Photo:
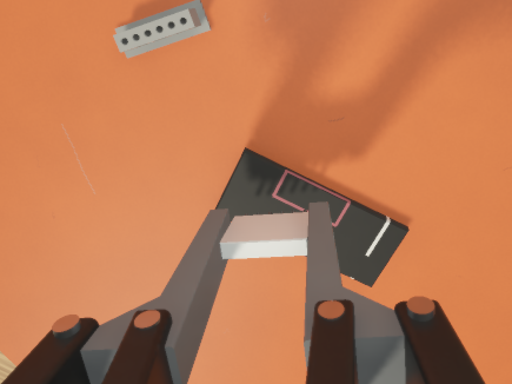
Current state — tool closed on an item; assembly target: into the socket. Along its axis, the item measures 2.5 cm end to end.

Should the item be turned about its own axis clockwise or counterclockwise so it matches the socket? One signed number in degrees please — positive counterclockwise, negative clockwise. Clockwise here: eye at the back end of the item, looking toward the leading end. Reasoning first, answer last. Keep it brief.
Across its leading end, its midline runs from [245, 215] to [306, 211]
Matched to the socket, that would run from [247, 221] to [305, 205]
So it's rolled about 12° clockwise
Answer: 12
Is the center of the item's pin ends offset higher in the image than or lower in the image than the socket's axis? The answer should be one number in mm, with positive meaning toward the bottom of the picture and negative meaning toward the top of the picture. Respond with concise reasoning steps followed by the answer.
Leading end at [276, 213], socket at [153, 31]
Gap along the axis ≈ 0.4 mm
Pushed straight in, it lands at [276, 212]
Its miss has a component of 179.7 px toward the bottom of the picture
Scale that way ≈ 3.38 px/mm
Offset = 179.7 / 3.38 = 53.2 mm
Answer: 53.2
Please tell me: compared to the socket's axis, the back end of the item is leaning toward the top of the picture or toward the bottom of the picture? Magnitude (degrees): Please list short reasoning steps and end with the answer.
Leading end at [276, 213]
20 mm back along its center line: [266, 241]
If it were straight, that would be at [268, 248]
The difference has a component of 6.9 px toward the top of the picture
At about 3.44 px/mm, that's 6.9 / 3.44 = 2.0 mm
Its back end leans asin(2.0 / 20) = 6° that way, so its leading end points toward the bottom of the picture
Answer: 6 deg up
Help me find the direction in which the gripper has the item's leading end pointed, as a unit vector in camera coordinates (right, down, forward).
[0.08, -0.20, 0.98]
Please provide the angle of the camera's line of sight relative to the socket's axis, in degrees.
20
